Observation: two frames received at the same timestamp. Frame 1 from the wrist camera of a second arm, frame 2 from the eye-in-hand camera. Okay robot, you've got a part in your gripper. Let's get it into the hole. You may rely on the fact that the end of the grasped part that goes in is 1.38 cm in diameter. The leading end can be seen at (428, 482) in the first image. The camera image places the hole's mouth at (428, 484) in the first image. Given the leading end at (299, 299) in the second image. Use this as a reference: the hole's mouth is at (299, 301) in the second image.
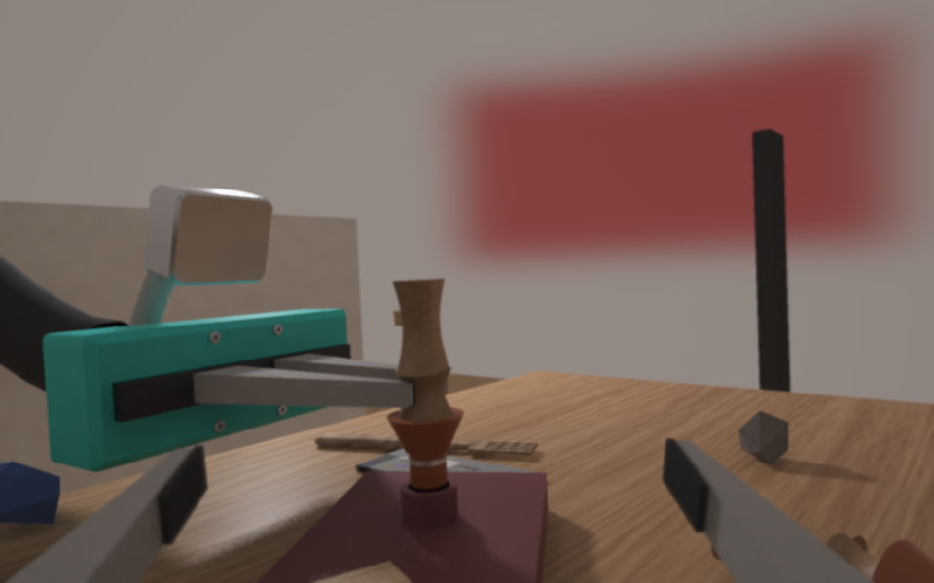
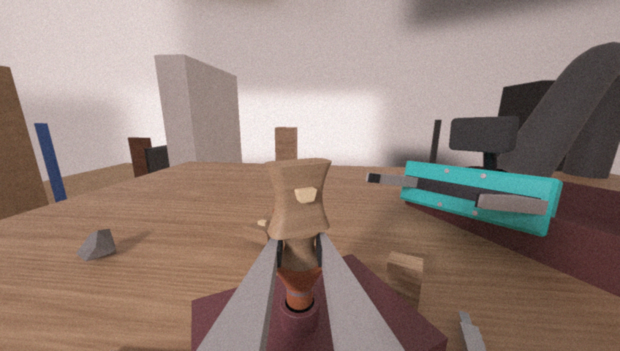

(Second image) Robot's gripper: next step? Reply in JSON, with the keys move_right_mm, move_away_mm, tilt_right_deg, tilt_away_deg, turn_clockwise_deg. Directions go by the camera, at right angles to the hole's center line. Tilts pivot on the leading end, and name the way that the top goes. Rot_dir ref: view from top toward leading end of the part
{"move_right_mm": 0.0, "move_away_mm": 0.0, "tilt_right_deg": 0, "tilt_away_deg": 0, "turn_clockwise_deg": 0}
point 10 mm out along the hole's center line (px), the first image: (427, 458)
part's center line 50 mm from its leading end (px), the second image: (299, 212)
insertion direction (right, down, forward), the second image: [-0.01, 0.97, 0.25]
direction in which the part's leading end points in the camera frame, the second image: [-0.01, 0.97, 0.25]
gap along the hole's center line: 0.9 mm
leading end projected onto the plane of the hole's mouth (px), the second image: (299, 301)
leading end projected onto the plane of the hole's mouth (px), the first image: (428, 484)

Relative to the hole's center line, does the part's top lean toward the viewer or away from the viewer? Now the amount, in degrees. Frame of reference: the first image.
0 deg
